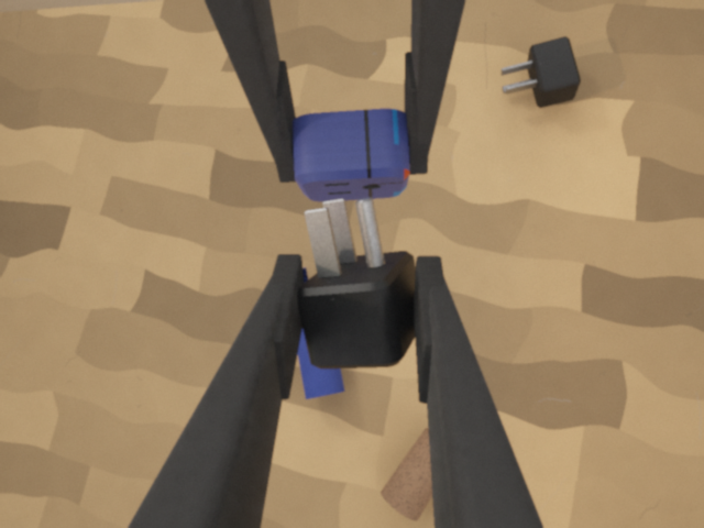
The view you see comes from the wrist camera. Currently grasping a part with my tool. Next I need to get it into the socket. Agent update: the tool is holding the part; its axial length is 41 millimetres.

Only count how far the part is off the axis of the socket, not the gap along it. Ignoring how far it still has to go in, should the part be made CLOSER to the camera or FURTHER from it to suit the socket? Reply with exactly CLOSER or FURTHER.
FURTHER

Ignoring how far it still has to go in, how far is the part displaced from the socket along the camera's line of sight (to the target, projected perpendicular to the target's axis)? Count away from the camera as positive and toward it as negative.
-36.6 mm

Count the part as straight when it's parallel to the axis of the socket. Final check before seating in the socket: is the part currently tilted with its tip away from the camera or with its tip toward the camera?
It is tilted with its tip 19° toward the camera.

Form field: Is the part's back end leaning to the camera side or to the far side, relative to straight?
The back end leans 19° to the far side.

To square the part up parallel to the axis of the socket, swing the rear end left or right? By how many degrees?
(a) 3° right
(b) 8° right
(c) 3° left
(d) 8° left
d

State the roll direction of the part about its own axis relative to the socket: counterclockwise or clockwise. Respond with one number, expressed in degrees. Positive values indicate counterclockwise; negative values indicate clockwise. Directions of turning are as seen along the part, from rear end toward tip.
19

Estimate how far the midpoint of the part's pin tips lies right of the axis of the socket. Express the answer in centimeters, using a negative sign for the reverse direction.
-0.34

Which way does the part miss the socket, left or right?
left
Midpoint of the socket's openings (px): [353, 188]
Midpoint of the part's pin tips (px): [342, 202]
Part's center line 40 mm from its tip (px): [370, 342]
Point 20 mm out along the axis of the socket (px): [356, 248]
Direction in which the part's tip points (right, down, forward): [-0.19, -0.95, -0.23]
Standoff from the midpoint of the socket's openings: 1.20 cm
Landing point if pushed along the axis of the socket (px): [340, 157]
